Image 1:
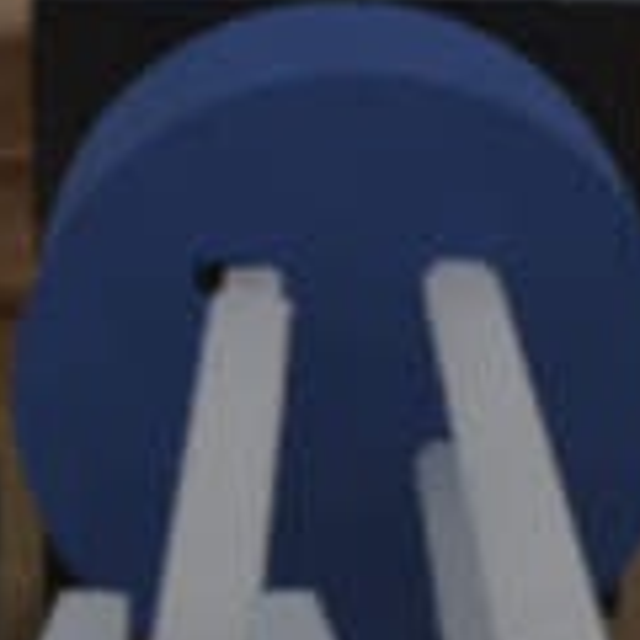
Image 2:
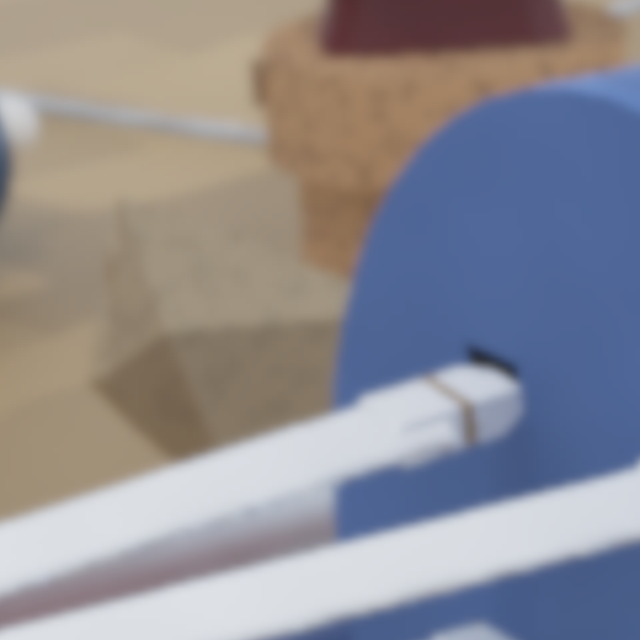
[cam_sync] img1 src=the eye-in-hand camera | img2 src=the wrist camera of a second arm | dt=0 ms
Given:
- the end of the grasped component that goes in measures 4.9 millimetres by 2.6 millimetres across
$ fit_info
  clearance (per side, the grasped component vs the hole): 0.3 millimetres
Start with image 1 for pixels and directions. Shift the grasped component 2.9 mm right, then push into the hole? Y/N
No. That move goes the wrong way. Tilt the grasped component's rear end 2.8 degrees right and 6.2 degrees to the near side, pivoting on its tip. Roll it 2.2 degrees counterclockwise, as seen from its rear end. Move the grasped component 2.9 mm left. Then guide it straight in.
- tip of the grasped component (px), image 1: (254, 277)
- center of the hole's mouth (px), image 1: (223, 276)
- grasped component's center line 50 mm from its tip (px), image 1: (213, 579)
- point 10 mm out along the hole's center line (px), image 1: (221, 314)
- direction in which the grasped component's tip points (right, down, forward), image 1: [0.09, -0.39, 0.92]
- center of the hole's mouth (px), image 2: (493, 379)
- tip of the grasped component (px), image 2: (507, 391)
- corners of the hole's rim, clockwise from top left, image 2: (467, 343), (518, 366), (518, 417), (468, 392)
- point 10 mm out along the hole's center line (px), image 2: (346, 415)
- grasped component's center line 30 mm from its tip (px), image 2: (38, 547)
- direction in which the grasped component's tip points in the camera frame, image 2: [0.91, -0.31, 0.27]
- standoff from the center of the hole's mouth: 0.9 mm
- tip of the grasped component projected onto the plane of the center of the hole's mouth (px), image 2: (519, 388)
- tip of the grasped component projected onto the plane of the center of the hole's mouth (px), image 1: (254, 274)

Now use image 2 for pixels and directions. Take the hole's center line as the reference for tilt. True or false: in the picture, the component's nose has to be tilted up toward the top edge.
False

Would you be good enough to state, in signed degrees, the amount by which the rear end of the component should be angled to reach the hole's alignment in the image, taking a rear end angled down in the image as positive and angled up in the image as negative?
-4.5°
